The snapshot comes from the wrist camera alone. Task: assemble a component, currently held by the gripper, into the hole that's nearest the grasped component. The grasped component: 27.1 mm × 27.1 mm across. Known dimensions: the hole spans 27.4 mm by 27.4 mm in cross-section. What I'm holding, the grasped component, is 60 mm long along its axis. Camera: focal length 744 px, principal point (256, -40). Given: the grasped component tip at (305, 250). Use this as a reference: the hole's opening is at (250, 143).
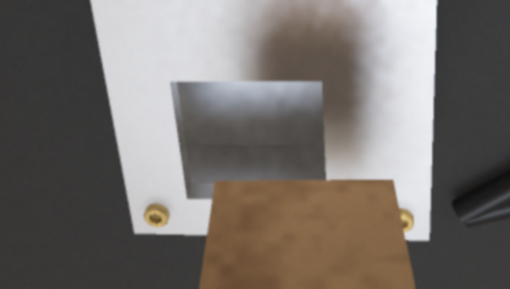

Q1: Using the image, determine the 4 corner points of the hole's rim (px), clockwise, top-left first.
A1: (169, 81), (321, 81), (327, 201), (186, 199)
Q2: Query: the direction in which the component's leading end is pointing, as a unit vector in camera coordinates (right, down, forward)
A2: [0.04, -0.37, 0.93]
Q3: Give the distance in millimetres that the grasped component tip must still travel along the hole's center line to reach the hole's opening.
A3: 23 mm
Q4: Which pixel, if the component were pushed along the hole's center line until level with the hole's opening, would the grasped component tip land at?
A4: (310, 156)
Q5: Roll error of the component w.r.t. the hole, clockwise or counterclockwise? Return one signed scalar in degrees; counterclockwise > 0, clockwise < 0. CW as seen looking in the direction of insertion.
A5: -1
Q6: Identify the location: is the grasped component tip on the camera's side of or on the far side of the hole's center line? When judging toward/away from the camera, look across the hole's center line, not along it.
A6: Far side
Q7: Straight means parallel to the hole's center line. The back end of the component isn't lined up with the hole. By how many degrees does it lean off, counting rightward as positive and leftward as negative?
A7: +3°
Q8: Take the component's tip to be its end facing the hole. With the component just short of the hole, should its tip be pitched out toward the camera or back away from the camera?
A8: Out toward the camera
